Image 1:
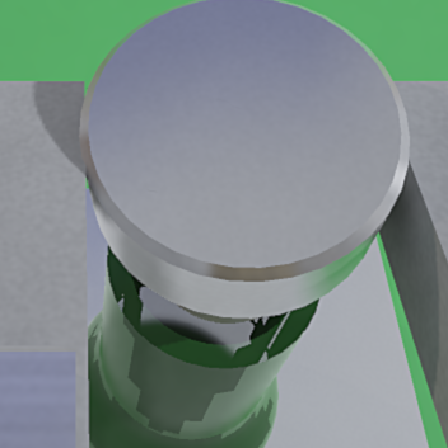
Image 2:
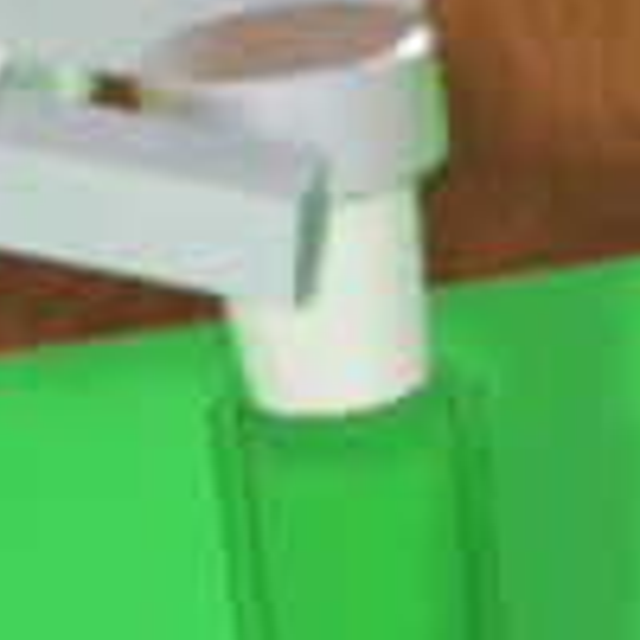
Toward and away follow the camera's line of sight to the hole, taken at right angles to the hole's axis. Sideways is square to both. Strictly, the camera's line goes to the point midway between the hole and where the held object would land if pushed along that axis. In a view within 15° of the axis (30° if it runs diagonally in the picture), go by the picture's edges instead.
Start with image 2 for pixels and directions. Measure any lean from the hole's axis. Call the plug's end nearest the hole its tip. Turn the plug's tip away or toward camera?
away
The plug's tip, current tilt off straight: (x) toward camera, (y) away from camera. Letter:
x
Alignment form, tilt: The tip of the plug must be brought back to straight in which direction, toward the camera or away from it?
The tip must be brought back 8° away from the camera.
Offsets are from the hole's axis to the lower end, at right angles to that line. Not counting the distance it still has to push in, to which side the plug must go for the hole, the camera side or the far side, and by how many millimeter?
To the far side, 0.9 mm.
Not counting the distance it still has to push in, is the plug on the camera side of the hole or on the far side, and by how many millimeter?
On the camera side, 0.9 mm.
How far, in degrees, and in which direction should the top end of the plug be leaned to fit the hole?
3° to the right
